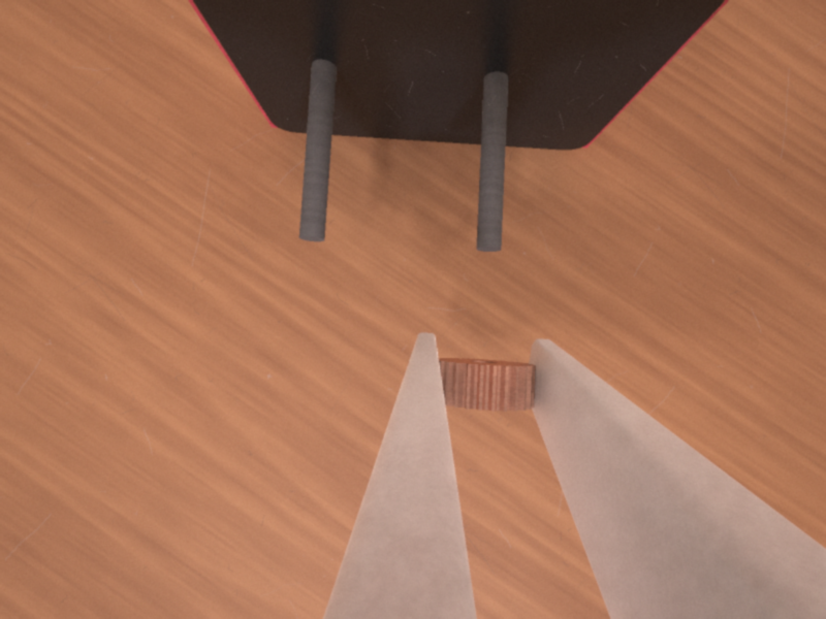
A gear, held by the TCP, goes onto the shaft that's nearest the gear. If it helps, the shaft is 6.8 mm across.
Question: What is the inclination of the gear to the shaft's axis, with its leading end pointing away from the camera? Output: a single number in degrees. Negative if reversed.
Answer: 0
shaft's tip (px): [488, 249]
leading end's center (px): [483, 361]
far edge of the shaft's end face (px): [488, 251]
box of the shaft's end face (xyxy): [476, 246, 501, 251]
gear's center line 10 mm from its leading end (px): [481, 399]
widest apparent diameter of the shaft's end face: 25 px
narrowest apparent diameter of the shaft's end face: 5 px
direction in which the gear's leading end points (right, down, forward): [0.05, -1.00, 0.07]
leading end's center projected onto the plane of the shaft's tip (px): [488, 249]
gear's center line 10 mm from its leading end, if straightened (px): [481, 399]
